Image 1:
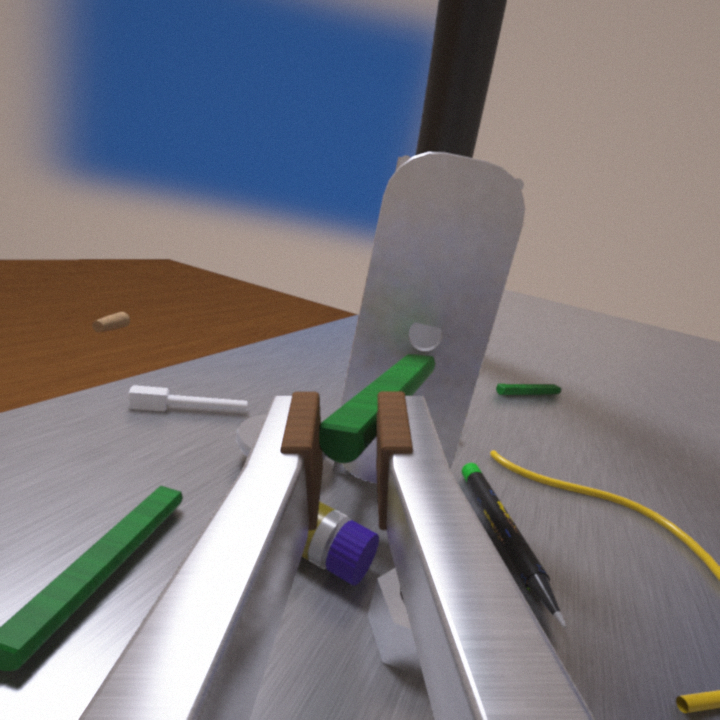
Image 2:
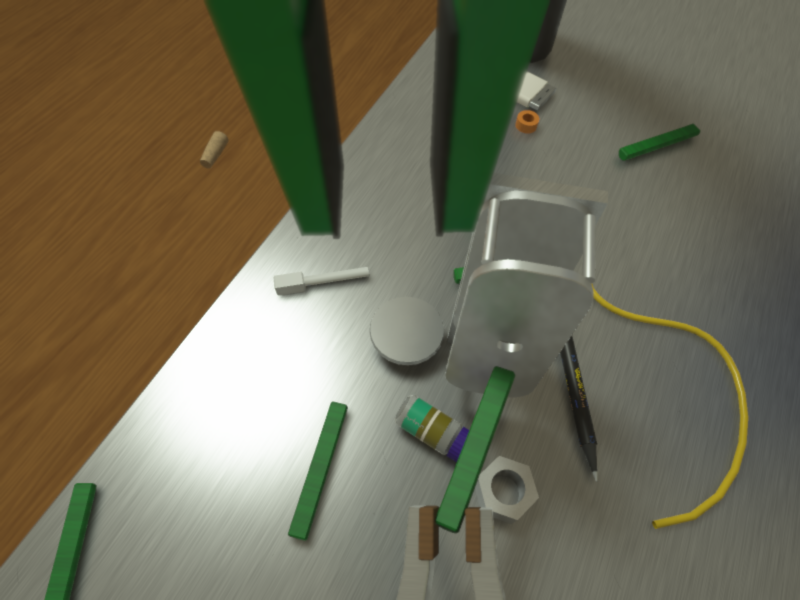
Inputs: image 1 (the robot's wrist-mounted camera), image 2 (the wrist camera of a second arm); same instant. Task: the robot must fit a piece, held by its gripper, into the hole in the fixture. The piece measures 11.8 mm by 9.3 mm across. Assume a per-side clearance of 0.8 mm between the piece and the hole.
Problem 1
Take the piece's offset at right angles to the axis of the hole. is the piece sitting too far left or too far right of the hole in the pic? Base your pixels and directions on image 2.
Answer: too far left
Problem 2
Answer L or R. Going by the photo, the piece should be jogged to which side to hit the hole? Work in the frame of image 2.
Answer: R
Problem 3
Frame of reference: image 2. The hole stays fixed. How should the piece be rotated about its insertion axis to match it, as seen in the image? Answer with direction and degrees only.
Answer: clockwise 11 degrees
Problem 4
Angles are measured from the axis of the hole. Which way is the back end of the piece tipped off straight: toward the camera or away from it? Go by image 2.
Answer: The back end is tipped toward the camera.
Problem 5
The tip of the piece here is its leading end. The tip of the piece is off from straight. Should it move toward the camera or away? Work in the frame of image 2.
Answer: toward
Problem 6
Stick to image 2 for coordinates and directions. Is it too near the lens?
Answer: No
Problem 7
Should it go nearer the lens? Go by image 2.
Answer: Yes
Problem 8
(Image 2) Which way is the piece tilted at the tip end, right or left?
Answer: Right
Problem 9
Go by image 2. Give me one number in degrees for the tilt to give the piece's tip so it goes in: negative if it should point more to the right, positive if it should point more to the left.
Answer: +13°
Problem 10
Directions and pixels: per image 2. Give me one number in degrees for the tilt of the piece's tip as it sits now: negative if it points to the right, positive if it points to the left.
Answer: -13°
